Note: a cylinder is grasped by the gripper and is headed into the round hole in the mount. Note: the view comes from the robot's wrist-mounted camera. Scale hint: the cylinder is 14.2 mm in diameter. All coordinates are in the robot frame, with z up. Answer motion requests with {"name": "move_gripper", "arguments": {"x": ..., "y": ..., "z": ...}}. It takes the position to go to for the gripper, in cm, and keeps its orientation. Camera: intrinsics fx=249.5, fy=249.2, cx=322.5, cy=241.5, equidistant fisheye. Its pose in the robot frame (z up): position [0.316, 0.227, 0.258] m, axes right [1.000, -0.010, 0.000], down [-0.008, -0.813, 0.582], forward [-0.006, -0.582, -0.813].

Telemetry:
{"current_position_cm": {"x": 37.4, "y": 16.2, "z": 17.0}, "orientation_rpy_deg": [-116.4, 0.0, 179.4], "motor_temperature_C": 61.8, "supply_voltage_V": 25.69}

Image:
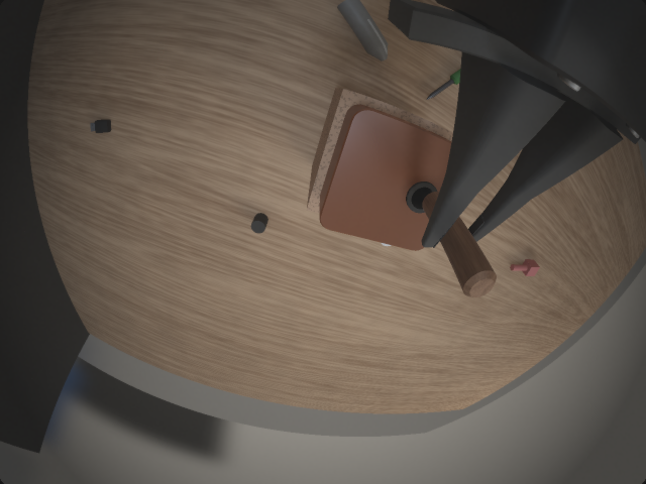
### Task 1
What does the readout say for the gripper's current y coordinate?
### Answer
16.2 cm

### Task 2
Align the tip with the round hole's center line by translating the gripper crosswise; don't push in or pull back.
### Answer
{"name": "move_gripper", "arguments": {"x": 37.2, "y": 15.9, "z": 17.0}}

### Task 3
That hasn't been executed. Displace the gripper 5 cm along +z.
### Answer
{"name": "move_gripper", "arguments": {"x": 37.4, "y": 16.2, "z": 22.0}}
